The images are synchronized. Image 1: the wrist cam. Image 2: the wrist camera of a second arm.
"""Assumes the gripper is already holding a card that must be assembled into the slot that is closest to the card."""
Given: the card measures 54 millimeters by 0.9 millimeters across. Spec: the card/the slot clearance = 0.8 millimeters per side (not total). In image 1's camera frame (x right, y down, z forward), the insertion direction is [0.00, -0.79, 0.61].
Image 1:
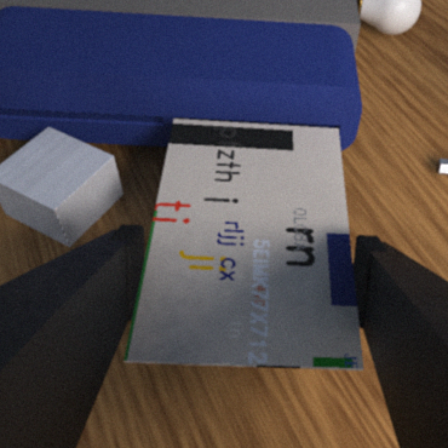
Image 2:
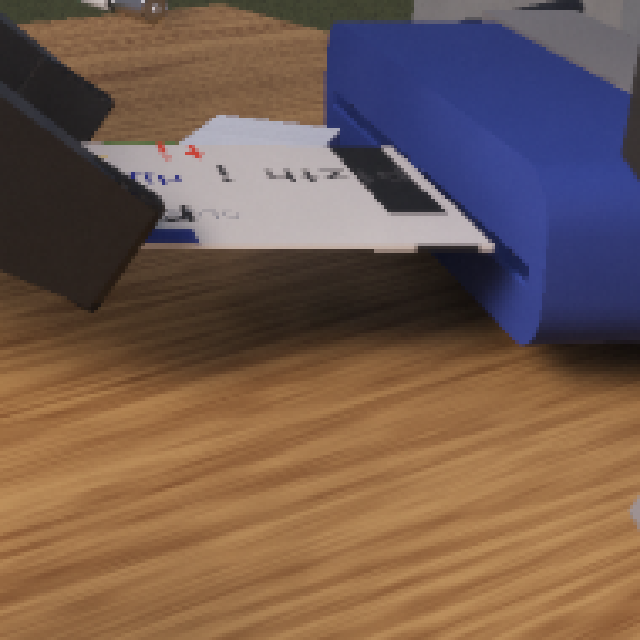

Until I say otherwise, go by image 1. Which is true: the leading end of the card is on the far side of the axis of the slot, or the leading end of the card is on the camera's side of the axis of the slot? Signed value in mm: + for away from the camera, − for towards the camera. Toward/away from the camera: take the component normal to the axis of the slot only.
-5

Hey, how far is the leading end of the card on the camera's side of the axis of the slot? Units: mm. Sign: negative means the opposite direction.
5

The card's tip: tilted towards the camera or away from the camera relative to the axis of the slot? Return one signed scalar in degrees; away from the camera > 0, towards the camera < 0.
1
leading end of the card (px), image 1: (256,124)
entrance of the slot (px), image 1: (257,125)
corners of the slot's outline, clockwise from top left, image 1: (174,118), (338,126), (337,132), (175,124)
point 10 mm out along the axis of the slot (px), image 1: (256,145)
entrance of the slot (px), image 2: (465,220)
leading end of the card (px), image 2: (439,194)
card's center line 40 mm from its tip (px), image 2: (206,191)
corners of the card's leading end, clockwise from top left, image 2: (396,149), (492,242), (491,247), (395,154)
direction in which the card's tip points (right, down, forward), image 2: [0.99, 0.03, 0.16]
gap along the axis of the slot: 5 mm
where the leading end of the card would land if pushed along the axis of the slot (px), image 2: (467,193)
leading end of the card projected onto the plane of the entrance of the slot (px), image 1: (257,114)

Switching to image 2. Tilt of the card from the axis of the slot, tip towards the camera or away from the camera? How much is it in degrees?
0 degrees
